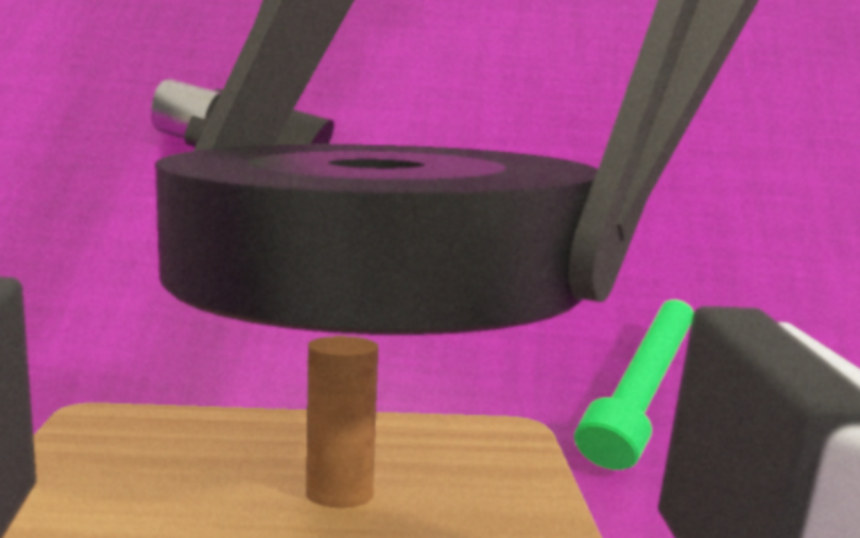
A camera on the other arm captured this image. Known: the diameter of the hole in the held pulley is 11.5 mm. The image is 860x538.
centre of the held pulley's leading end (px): [372, 282]
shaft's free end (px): [343, 345]
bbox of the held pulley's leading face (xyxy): [160, 244, 588, 337]
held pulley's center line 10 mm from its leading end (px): [374, 199]
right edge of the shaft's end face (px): [378, 346]
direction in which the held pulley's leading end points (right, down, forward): [-0.01, 0.94, 0.33]
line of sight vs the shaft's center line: 74.4 degrees
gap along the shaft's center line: 9.1 mm
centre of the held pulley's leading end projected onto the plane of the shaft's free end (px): [369, 353]
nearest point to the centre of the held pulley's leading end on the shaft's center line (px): [345, 275]
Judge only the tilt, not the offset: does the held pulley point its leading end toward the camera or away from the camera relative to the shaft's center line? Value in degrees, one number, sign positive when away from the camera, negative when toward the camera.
0.0
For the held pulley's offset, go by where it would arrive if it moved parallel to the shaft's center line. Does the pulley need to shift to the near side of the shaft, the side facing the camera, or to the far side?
far
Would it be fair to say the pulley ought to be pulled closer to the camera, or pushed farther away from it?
pushed
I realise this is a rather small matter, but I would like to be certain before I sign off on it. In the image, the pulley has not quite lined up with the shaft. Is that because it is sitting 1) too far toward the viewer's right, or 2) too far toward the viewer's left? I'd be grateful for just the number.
1
